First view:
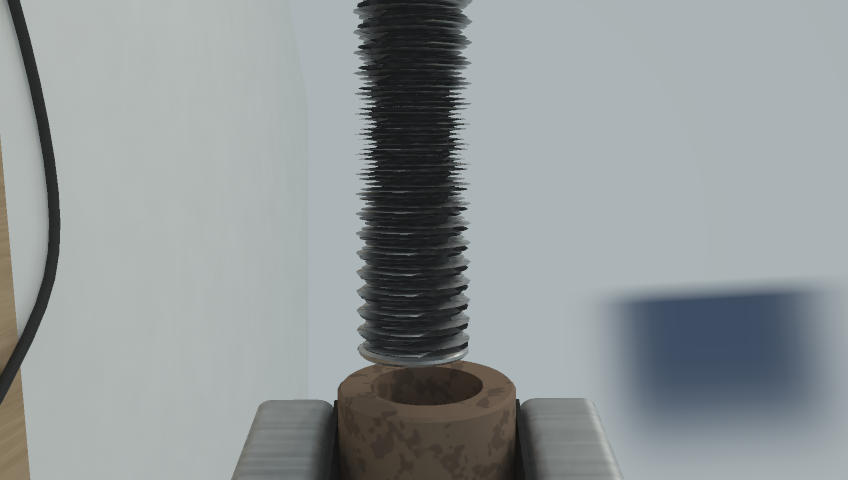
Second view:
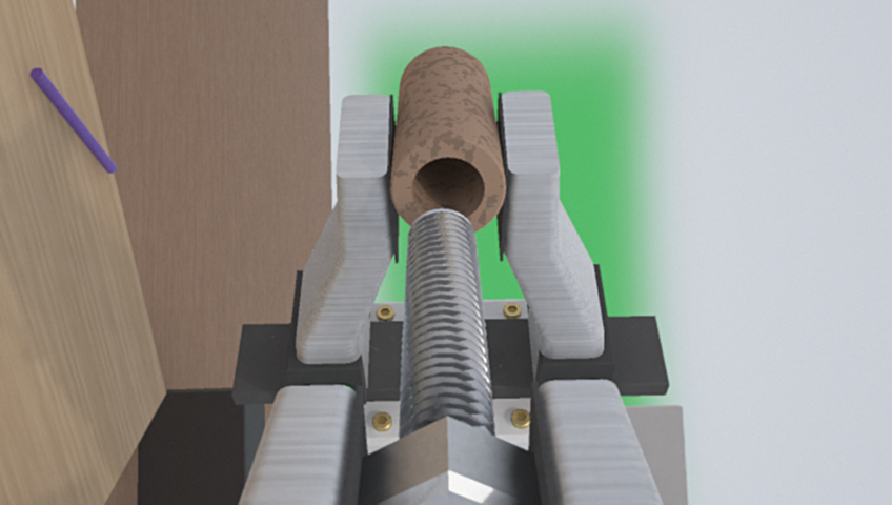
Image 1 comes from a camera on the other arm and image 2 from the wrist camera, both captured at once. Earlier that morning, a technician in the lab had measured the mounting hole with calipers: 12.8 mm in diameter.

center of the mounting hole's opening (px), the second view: (448, 190)
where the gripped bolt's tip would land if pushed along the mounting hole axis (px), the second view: (441, 220)
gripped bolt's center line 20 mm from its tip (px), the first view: (413, 162)
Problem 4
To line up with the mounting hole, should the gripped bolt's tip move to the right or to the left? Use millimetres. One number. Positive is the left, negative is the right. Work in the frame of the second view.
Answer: -1
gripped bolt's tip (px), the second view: (441, 237)
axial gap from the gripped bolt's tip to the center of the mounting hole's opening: 6 mm
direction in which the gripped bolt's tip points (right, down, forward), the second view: [-0.02, -0.48, 0.88]
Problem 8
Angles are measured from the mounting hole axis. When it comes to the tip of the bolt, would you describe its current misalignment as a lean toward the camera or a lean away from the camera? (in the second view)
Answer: Away
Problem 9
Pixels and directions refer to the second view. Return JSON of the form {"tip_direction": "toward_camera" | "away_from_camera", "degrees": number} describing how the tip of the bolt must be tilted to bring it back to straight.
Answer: {"tip_direction": "toward_camera", "degrees": 2.9}
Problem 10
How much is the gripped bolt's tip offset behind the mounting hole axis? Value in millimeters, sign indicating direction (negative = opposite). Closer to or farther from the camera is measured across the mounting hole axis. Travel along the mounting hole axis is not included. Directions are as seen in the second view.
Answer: 6
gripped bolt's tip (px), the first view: (413, 353)
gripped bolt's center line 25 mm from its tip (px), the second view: (443, 316)
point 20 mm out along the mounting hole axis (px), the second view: (450, 250)
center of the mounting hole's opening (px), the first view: (426, 384)
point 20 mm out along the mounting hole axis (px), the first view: (425, 209)
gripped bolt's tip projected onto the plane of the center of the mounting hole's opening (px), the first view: (414, 404)
